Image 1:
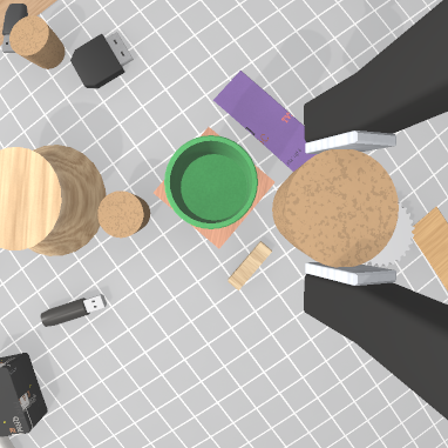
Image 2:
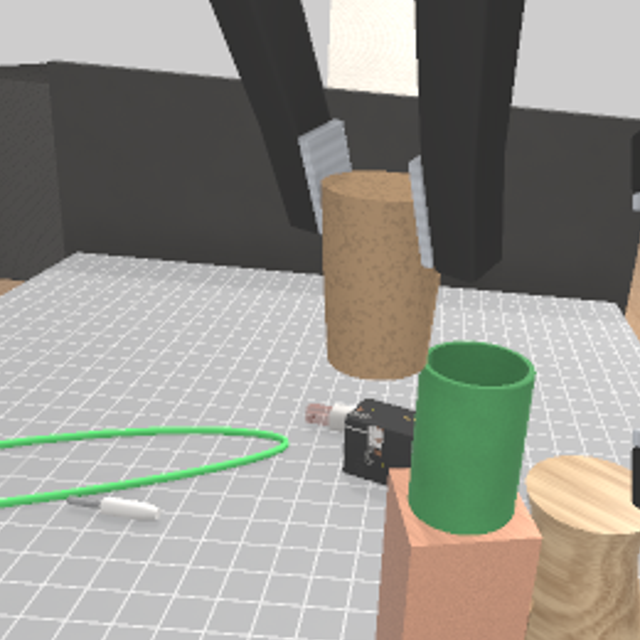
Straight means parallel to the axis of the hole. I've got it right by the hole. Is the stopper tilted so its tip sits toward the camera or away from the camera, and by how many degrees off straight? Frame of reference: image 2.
Tip away from the camera, 2°

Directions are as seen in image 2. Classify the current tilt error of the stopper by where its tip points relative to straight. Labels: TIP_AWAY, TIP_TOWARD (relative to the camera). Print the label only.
TIP_AWAY

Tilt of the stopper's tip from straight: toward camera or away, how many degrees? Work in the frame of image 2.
Away, 2°

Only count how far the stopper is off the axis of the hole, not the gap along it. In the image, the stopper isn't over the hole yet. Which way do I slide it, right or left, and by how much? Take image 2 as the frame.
Right, 23.3 mm

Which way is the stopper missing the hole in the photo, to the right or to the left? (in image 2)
It's missing it to the left.

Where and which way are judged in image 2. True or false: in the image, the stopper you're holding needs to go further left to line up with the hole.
False

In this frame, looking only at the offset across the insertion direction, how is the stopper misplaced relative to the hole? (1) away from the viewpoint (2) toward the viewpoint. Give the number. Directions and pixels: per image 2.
2
